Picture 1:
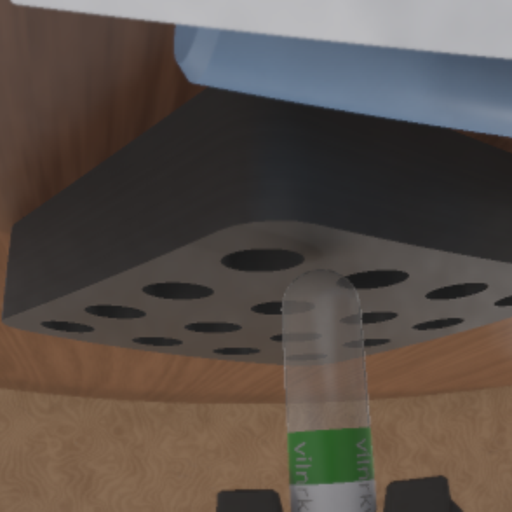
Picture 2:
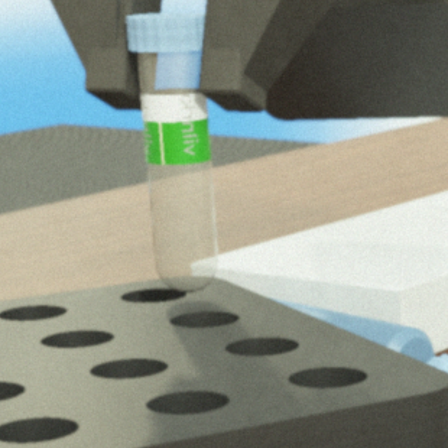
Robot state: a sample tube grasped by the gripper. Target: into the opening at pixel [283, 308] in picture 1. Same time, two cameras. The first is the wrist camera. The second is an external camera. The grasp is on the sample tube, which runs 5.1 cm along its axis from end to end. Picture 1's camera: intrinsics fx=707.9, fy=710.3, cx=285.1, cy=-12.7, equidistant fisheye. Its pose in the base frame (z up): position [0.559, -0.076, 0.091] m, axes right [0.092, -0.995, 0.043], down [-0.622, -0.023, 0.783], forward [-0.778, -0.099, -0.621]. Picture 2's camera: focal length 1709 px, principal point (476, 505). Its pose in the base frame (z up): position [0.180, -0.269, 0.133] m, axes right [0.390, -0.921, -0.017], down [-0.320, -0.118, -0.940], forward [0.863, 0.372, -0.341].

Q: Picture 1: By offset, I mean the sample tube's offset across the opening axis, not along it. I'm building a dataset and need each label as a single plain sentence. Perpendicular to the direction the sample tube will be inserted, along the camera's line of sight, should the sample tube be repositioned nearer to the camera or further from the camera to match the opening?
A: It should be repositioned further from the camera.
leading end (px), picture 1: (318, 271)
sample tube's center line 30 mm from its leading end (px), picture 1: (331, 465)
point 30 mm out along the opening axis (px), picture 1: (290, 458)
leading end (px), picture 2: (188, 291)
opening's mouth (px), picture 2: (77, 339)
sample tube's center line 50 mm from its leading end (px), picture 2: (168, 19)
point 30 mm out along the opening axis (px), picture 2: (60, 166)
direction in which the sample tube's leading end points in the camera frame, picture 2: [0.02, 0.94, 0.34]
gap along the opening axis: 2 mm
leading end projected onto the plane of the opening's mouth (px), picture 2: (189, 299)
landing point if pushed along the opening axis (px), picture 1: (318, 261)
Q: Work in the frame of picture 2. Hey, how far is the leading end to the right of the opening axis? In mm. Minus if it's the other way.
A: +21
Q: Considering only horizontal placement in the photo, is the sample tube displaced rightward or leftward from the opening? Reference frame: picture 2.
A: It's displaced rightward.
